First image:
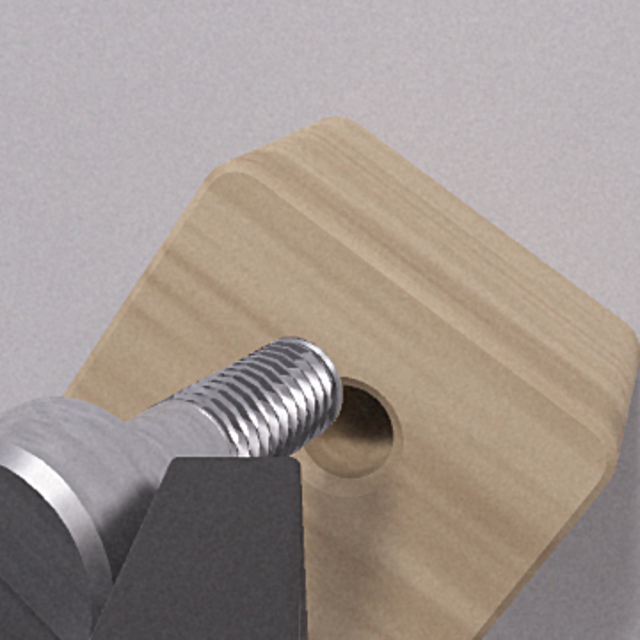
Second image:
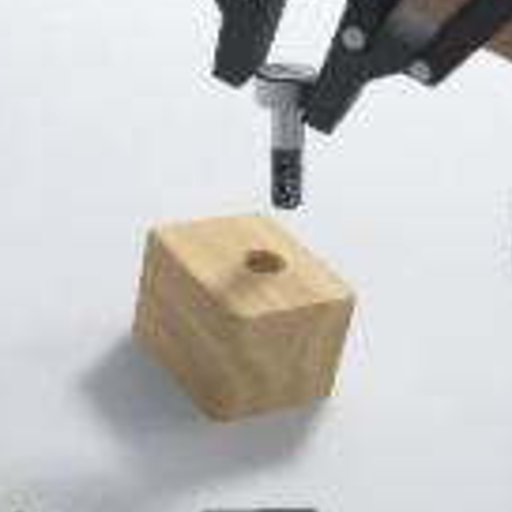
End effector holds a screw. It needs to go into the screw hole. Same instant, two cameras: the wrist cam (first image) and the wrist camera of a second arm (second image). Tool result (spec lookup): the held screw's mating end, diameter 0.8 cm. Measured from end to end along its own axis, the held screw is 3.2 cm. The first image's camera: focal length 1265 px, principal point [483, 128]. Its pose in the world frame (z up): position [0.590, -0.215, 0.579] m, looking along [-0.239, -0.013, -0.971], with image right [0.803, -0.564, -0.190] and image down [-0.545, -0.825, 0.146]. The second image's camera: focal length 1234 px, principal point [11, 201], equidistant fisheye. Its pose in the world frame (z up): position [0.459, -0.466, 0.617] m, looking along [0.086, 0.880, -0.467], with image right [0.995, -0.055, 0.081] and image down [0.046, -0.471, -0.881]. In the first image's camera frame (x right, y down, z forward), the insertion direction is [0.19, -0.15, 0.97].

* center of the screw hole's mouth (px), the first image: [342, 437]
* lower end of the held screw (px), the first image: [298, 386]
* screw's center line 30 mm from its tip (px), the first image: [15, 563]
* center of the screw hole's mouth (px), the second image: [263, 261]
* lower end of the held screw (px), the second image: [286, 204]
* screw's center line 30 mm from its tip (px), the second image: [287, 79]
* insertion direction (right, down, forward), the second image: [-0.08, 0.88, 0.47]
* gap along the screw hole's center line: 11.4 mm
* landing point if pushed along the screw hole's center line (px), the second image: [277, 247]
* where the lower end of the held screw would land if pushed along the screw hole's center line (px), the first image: [344, 339]

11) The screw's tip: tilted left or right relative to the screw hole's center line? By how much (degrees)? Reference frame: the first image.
right, 11°

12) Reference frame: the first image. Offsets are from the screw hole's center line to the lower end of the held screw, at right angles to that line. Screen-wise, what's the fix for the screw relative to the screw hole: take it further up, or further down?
Take it further down on the screen.

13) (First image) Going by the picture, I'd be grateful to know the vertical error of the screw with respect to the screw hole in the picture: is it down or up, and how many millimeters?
Up, 8.7 mm

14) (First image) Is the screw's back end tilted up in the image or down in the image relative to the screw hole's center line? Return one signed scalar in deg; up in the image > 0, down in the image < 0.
1

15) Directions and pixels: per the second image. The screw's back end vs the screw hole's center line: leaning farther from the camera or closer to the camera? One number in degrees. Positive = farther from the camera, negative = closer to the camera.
3

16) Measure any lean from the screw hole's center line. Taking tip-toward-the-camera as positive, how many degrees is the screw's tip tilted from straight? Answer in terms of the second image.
3 degrees

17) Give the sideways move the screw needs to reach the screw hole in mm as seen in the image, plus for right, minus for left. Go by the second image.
-2.6 mm
